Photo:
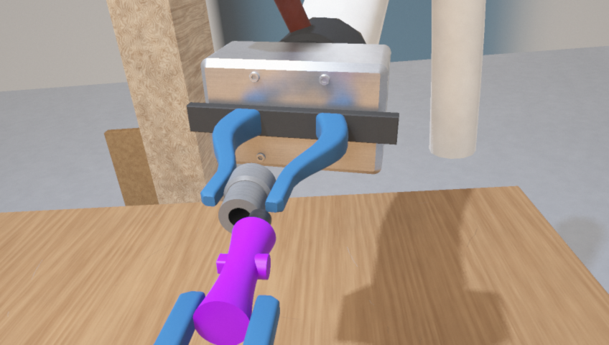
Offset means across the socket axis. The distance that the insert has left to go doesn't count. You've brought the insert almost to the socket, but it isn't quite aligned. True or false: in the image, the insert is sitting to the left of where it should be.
False

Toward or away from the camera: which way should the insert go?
Away from the camera

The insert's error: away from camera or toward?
Toward the camera.

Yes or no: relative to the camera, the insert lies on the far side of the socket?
No

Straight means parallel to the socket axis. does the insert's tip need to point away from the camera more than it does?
no

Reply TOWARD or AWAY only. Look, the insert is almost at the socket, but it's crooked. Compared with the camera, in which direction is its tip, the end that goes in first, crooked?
AWAY
